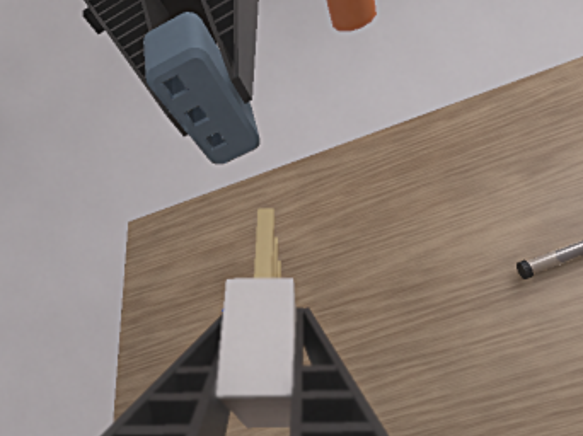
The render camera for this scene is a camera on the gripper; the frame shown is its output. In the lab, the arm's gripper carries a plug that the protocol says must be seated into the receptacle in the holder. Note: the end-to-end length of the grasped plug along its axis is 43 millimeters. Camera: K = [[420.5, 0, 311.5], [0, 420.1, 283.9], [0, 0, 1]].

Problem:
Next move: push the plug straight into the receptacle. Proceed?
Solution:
Not yet. Tilt the plug's rear end 13° to the right and 4° toward the viewer, pivoting on its leading end. Roll it 19° anticlockwise, as seen from its rear end. Shift the plug 14.0 mm to the left and 5.6 mm away from the viewer. Then guide it straight in.
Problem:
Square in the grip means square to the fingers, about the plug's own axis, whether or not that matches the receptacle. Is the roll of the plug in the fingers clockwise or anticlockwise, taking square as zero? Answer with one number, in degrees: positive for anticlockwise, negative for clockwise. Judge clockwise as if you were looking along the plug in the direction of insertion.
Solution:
0
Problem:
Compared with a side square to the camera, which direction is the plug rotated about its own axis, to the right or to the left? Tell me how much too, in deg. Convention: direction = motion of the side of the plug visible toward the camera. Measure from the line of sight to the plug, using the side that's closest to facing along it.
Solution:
6° left
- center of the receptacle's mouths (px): (196, 116)
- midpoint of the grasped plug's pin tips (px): (271, 241)
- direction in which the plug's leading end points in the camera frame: [-0.01, -0.89, 0.45]
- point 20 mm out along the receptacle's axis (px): (203, 157)
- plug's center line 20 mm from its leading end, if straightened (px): (287, 309)
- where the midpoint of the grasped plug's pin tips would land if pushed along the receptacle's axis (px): (236, 95)
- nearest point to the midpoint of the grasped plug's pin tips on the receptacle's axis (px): (219, 263)
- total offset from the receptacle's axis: 15.1 mm
